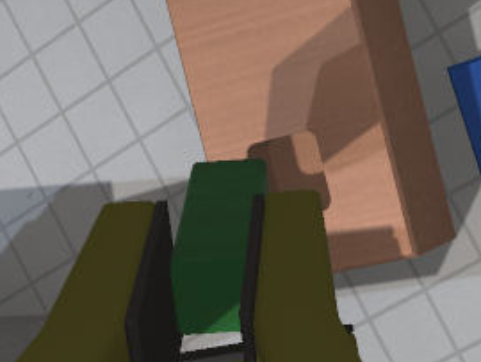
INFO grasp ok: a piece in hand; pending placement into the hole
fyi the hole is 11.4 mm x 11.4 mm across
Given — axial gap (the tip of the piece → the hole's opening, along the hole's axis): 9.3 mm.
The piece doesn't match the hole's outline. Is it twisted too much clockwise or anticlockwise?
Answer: clockwise
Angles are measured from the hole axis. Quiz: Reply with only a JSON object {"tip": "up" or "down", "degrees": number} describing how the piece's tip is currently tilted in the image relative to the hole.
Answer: {"tip": "up", "degrees": 22}
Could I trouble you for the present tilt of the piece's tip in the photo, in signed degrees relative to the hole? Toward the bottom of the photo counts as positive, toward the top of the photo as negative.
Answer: -22°
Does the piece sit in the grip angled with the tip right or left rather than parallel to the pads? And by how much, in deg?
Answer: 0°
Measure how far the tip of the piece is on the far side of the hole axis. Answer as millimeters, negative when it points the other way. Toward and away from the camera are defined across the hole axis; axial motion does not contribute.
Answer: +3.9
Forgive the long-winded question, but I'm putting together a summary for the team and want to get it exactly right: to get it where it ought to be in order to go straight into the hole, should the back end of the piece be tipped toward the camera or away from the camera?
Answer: Away
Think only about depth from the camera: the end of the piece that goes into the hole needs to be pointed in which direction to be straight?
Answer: Toward the camera
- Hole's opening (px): [288, 177]
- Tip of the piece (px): [232, 193]
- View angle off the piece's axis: 24°
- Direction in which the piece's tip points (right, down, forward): [-0.07, -0.41, 0.91]
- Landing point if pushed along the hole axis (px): [265, 184]
